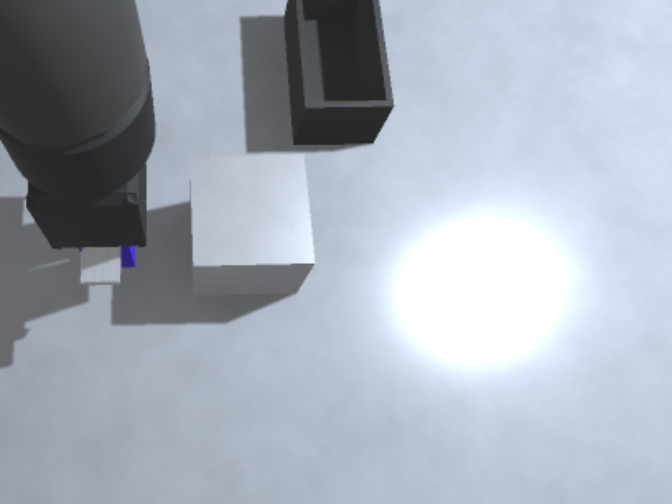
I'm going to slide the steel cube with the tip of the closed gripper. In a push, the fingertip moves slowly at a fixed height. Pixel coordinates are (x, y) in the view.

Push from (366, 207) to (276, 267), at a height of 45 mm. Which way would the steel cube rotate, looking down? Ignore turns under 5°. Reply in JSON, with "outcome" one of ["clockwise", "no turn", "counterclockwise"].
{"outcome": "clockwise"}
